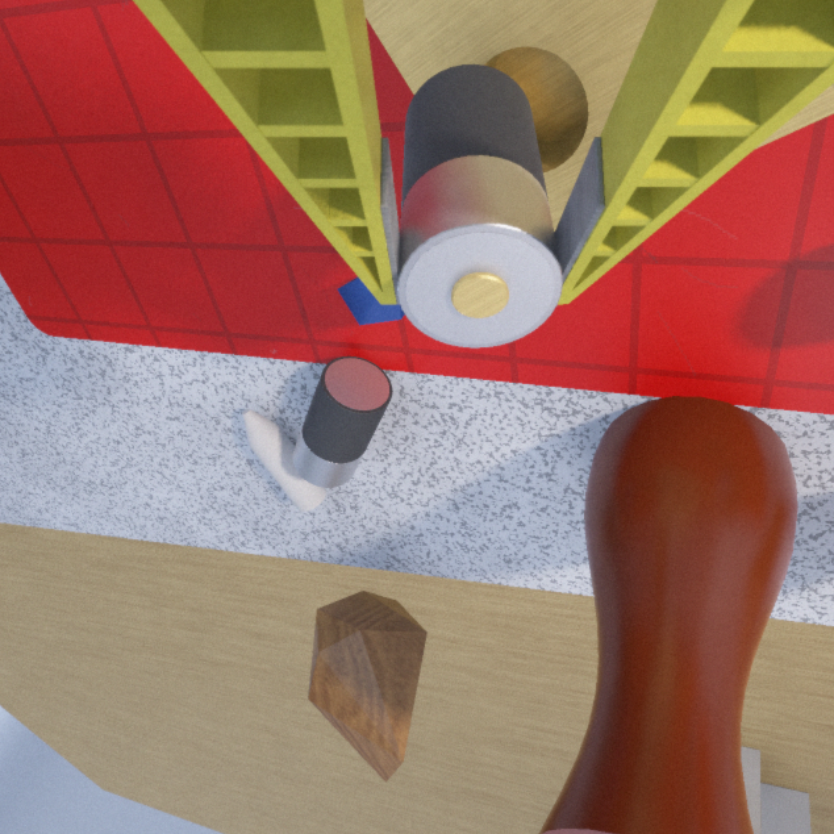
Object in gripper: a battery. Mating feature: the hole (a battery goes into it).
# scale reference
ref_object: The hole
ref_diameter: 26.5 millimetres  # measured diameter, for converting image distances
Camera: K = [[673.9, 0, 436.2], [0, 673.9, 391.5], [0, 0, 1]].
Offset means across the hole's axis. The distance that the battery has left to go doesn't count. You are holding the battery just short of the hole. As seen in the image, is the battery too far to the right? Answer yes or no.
No
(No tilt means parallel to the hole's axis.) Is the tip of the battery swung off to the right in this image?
No.
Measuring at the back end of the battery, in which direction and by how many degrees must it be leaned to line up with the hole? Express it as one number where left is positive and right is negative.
+20°
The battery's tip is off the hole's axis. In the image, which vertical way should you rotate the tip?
Down
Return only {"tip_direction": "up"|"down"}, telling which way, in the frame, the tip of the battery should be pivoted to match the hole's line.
{"tip_direction": "down"}
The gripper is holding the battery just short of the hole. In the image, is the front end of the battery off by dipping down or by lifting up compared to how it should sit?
up
